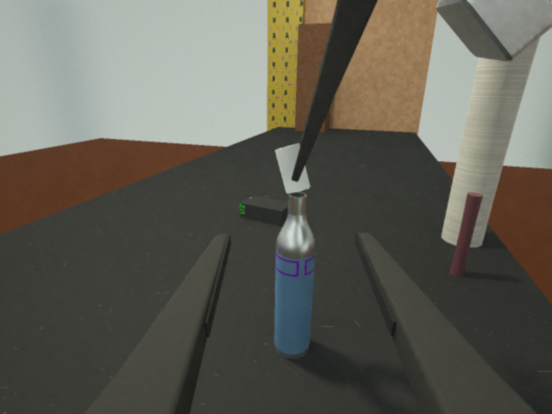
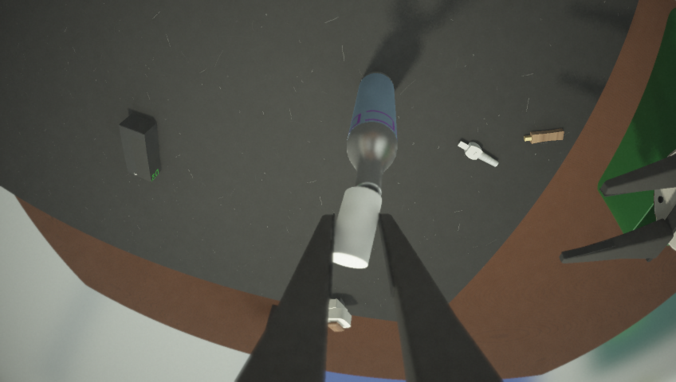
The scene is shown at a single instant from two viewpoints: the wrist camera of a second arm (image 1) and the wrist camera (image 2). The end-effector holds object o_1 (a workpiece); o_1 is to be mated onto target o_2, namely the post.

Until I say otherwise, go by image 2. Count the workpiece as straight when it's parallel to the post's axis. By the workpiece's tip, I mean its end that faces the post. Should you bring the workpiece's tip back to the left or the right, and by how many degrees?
The left, 7°

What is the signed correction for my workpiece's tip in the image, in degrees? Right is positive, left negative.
-7°

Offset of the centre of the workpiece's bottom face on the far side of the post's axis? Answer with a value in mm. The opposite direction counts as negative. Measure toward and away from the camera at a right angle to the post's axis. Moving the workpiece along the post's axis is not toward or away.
-0.2

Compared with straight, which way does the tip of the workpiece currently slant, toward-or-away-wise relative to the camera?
Toward the camera

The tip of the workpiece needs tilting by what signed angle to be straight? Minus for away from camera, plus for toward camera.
-17°
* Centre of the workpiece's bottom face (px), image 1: (298, 190)
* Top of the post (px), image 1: (297, 194)
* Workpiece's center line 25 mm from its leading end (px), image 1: (288, 150)
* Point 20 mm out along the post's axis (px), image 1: (298, 162)
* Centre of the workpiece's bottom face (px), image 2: (363, 196)
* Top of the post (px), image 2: (367, 193)
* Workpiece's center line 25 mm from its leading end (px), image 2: (348, 254)
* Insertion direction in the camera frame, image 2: [0.13, -0.66, 0.74]
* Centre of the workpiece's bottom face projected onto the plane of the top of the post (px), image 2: (363, 192)
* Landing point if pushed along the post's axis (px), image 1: (298, 193)

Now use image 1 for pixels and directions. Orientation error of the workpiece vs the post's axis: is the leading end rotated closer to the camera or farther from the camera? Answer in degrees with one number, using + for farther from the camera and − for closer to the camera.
-9
